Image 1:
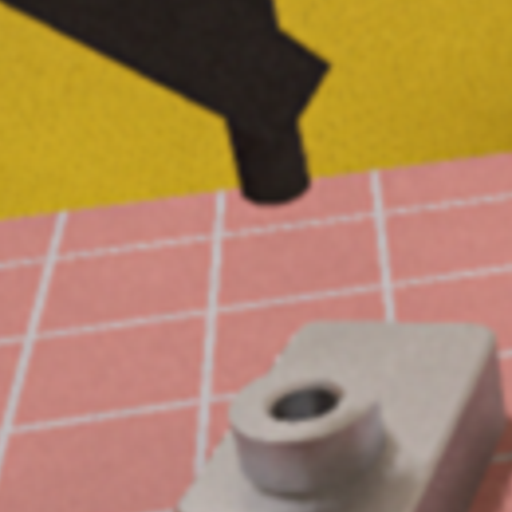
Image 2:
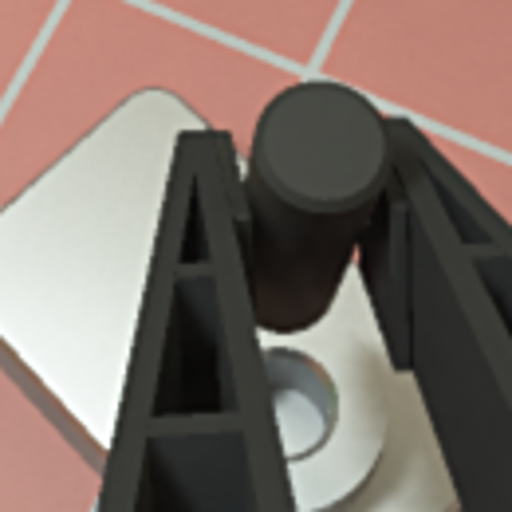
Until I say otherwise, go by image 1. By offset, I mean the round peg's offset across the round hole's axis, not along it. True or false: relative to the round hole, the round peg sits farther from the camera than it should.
True
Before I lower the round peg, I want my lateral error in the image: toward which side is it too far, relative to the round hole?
The right.
